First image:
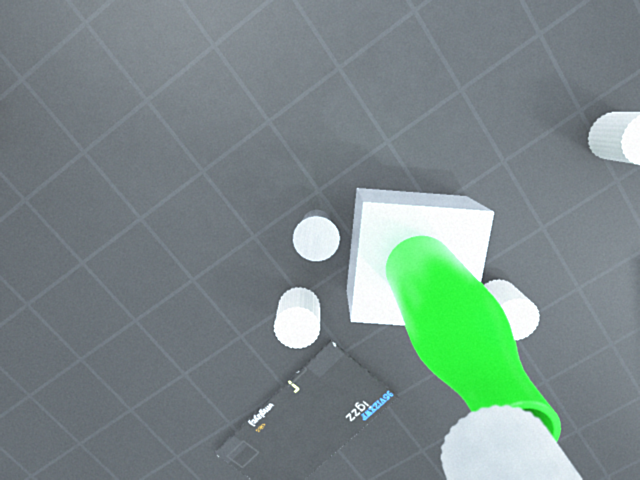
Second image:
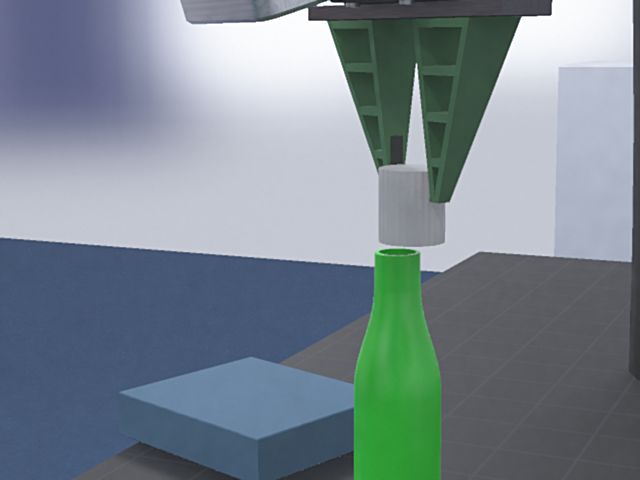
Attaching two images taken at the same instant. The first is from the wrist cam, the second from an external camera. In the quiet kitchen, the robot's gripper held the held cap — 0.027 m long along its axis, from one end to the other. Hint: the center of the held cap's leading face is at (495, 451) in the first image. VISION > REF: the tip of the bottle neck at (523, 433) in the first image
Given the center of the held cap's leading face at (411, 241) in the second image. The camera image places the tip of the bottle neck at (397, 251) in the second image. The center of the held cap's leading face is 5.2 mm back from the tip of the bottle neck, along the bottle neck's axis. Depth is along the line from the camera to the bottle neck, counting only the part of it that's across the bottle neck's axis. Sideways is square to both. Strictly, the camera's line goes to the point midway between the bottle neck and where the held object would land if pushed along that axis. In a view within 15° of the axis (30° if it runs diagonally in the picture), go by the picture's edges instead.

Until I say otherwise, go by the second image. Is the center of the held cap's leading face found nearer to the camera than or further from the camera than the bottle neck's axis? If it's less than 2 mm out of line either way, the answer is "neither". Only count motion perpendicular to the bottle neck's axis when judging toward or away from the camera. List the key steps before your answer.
The second image: leading end at (411, 241), bottle neck at (397, 251)
The first image: leading end at (495, 451), bottle neck at (523, 433)
Let g be the gap along the axis, d the offset away from the second image's camera, and s the offset to the right in the second image
s ≈ 5.2 mm
In the second image it looks 3.8 mm out along the axis: 0.98 g + 0.18 d = 3.8
In the first image it looks 0.6 mm out along the axis: 0.71 g + 0.65 d + 0.27 s = 0.6
Solving: g = 5.1 mm, d = -6.8 mm
Final answer: Nearer
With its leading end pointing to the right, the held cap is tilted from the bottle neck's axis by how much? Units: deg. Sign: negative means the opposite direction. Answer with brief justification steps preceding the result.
Leading end at (411, 241)
20 mm back along its center line: (412, 186)
If it were straight, that would be at (411, 186)
The difference has a component of 0.2 px to the right
At about 2.78 px/mm, that's 0.2 / 2.78 = 0.1 mm
Its tail end leans asin(0.1 / 20) = 0° that way
Final answer: 0
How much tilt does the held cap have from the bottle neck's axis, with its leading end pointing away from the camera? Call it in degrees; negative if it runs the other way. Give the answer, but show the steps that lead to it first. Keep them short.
If it were straight, the held cap would be seen about 80° from end-on
It's seen about 80° from end-on
Its tail end leans 80 - 80 = 0°
Final answer: 0
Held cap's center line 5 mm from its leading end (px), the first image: (504, 469)
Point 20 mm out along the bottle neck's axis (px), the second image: (397, 198)
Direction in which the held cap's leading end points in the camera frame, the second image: [0.01, 0.99, 0.17]
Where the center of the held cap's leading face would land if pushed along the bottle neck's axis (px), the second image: (411, 255)
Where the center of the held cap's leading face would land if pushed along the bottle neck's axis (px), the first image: (486, 435)
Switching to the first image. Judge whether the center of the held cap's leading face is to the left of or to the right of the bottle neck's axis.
Left
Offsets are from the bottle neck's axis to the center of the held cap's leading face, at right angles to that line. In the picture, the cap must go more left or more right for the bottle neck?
More right
